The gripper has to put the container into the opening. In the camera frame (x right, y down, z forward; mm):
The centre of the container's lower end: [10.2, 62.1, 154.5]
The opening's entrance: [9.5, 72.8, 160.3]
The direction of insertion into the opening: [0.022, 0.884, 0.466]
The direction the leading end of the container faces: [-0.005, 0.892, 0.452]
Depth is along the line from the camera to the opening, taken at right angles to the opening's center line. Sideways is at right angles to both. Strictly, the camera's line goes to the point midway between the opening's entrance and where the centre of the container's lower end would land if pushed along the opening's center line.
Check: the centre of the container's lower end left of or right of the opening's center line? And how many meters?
0.001 m right
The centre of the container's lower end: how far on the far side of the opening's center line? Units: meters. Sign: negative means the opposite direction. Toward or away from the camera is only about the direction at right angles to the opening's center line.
0.000
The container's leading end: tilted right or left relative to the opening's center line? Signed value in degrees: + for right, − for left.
-1
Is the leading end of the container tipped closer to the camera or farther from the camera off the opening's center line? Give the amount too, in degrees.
1° closer
